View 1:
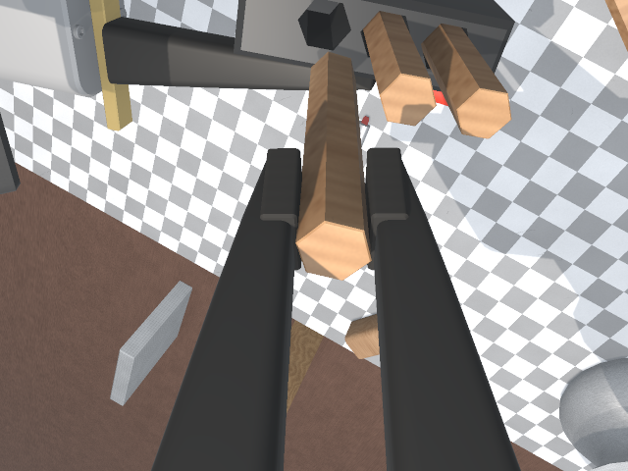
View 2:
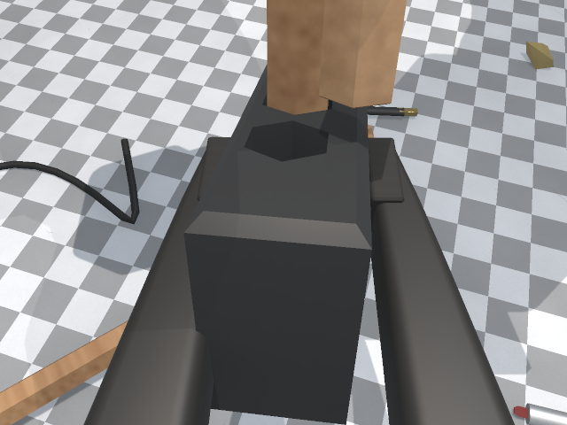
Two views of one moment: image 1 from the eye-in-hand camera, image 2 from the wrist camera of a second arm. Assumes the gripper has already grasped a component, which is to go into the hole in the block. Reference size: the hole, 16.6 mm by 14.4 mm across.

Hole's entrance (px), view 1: [324, 25]
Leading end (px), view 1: [333, 73]
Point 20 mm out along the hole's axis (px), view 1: [326, 47]
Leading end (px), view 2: [356, 92]
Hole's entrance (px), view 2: [287, 139]
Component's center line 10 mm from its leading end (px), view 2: [362, 35]
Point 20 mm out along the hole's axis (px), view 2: [290, 24]
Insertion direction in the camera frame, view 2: [-0.02, 0.83, 0.56]
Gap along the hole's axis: 8 mm
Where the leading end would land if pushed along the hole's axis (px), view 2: [352, 132]
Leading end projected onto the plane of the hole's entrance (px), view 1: [332, 64]

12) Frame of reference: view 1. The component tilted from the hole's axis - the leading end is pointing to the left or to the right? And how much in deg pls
2° right

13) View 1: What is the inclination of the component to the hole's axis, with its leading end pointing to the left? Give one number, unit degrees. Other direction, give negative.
-2

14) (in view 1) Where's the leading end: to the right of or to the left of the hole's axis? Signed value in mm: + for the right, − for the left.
1

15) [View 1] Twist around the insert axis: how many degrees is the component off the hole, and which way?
5°, clockwise

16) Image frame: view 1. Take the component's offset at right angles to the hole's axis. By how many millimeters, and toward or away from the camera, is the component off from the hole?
12 mm away from the camera.

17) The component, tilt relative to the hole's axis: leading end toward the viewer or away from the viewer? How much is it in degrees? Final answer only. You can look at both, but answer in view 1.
0°

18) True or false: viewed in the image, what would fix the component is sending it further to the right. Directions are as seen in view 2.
False

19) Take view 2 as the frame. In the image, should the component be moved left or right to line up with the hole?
Left

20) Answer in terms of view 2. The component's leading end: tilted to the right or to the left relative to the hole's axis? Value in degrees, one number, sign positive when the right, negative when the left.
0
